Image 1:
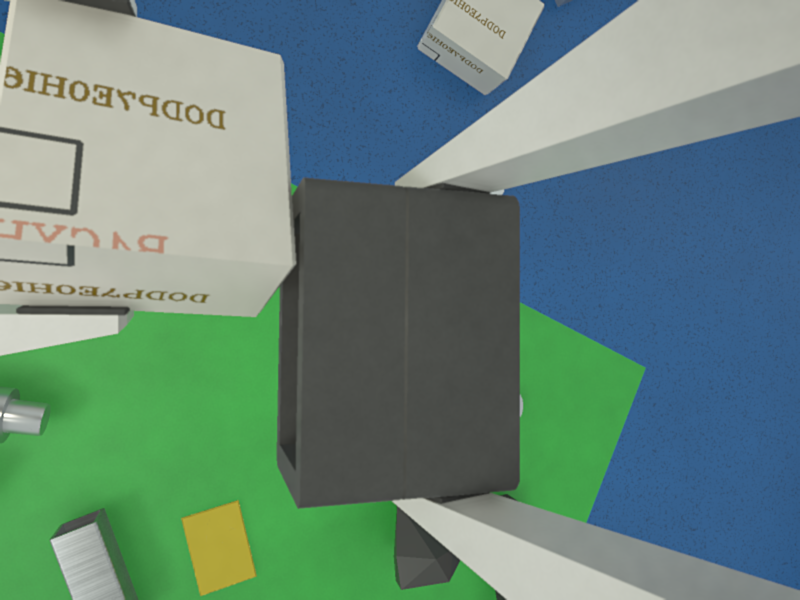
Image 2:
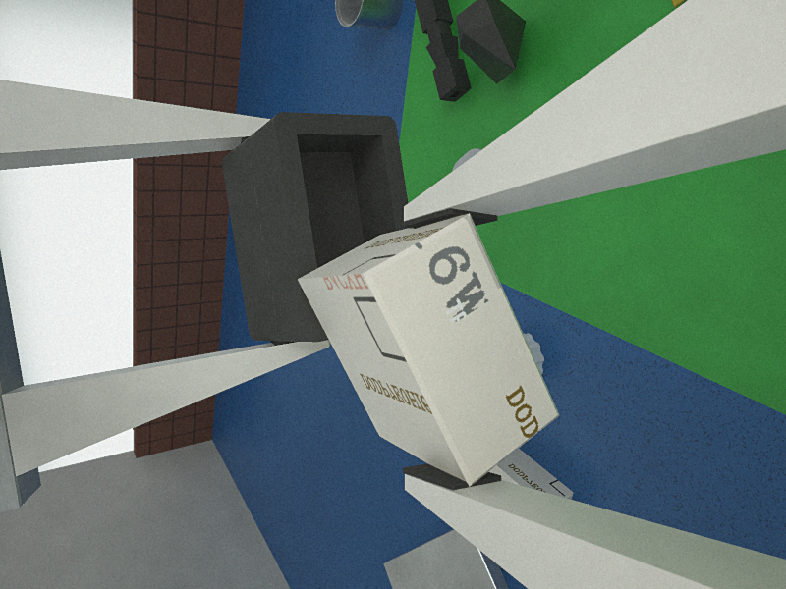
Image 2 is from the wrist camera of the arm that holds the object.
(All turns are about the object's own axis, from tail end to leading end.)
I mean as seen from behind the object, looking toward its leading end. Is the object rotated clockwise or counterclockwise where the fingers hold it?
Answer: Counterclockwise
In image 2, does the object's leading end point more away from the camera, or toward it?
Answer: Away
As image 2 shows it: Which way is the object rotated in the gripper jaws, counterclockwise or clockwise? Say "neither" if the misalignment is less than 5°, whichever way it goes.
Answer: Counterclockwise
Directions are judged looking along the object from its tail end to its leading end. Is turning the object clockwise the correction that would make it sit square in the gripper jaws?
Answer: Yes
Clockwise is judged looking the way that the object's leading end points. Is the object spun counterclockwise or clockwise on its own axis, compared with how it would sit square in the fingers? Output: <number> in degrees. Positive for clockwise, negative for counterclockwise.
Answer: -30
